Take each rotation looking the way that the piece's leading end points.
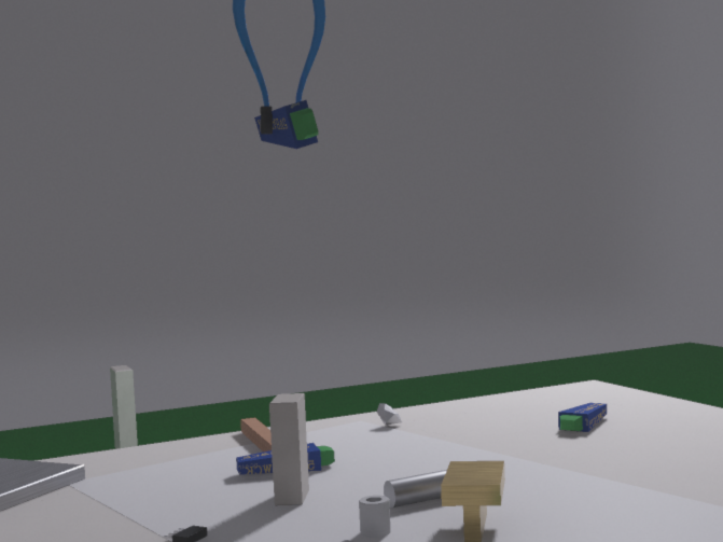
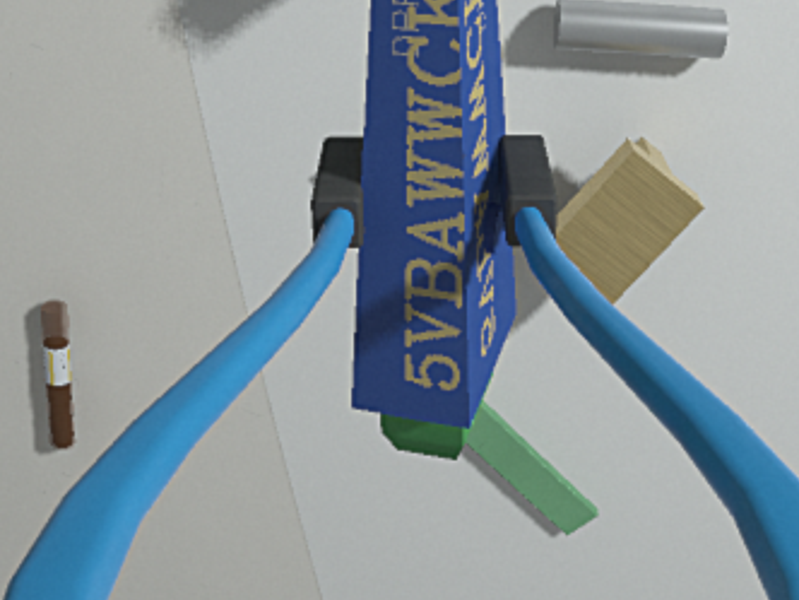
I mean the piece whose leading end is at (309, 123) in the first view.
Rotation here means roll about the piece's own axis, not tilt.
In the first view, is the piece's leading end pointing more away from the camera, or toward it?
toward
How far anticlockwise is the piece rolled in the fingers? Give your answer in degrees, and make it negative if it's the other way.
-16
